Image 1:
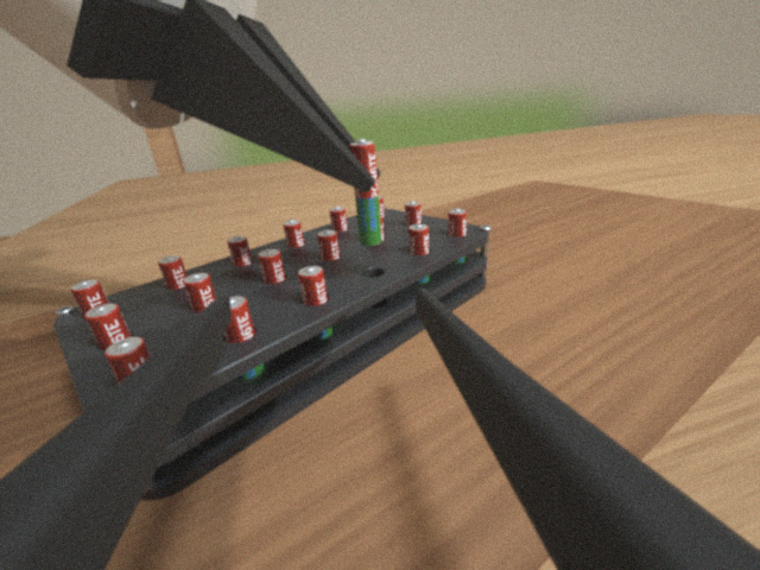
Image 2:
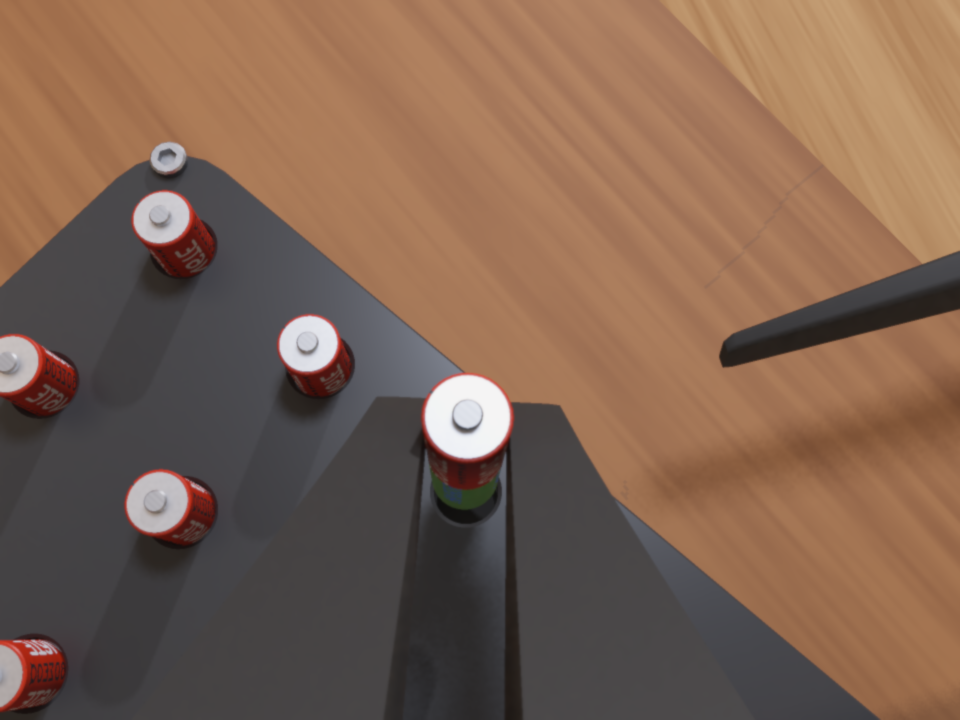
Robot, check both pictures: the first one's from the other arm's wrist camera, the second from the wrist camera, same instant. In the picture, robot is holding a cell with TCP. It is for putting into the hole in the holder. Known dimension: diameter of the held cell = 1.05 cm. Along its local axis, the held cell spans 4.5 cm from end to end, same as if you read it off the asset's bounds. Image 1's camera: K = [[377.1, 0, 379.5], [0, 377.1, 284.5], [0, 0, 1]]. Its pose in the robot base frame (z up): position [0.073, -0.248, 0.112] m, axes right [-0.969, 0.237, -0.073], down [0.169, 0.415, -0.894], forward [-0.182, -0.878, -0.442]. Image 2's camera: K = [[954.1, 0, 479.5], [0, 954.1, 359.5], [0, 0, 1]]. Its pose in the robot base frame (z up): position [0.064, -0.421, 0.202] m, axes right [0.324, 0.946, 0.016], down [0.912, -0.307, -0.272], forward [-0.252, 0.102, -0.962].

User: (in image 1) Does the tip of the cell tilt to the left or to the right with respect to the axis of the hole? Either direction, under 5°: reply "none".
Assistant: none
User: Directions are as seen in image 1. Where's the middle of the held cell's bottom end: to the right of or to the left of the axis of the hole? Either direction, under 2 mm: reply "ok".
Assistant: ok
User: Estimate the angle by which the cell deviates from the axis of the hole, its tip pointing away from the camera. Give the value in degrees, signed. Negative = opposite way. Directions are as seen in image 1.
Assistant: 0
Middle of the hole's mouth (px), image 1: (373, 272)
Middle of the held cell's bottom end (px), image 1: (370, 242)
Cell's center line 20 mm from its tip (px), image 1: (367, 200)
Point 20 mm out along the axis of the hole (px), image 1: (369, 233)
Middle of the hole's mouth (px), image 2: (465, 491)
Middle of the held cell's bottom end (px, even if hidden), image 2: (464, 476)
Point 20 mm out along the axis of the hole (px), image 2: (466, 472)
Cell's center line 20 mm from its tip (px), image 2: (465, 453)
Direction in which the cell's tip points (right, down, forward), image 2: [-0.02, 0.27, 0.96]
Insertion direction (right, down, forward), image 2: [-0.02, 0.27, 0.96]
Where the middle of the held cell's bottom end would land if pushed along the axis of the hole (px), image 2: (464, 490)
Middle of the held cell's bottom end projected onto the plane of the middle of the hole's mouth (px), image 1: (373, 271)
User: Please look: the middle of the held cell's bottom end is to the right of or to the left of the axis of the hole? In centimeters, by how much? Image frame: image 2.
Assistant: Left, 0.02 cm
